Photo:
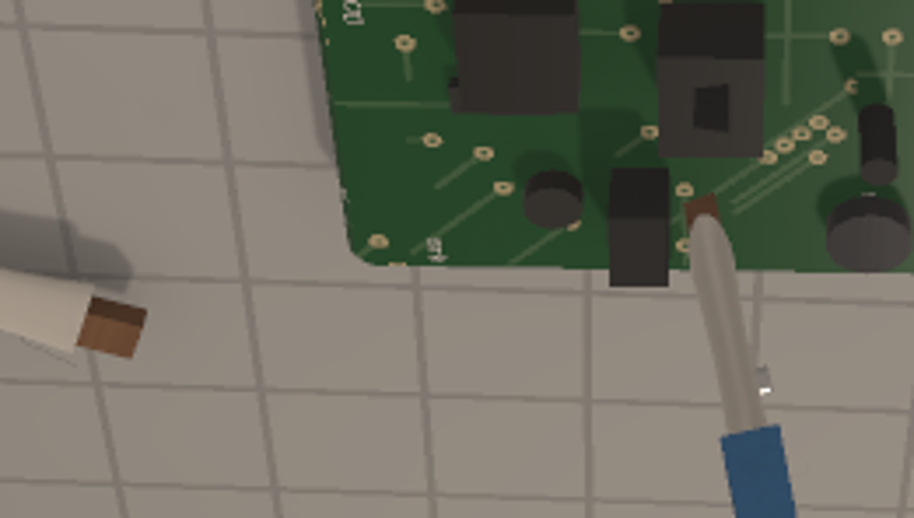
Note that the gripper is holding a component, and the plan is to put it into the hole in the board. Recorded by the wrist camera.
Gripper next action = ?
Swing the component's back end 9 degrees left and 10 degrees farther from the camera, pivoting on its tip. Twist it 8 degrees clockwise, as seen from its back end. Move the component 1 mm farther from the camera. Then guide it straight in.
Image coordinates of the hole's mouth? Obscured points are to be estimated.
(711, 109)
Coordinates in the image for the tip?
(702, 220)
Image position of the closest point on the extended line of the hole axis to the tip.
(706, 230)
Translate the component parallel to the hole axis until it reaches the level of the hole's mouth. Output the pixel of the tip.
(707, 99)
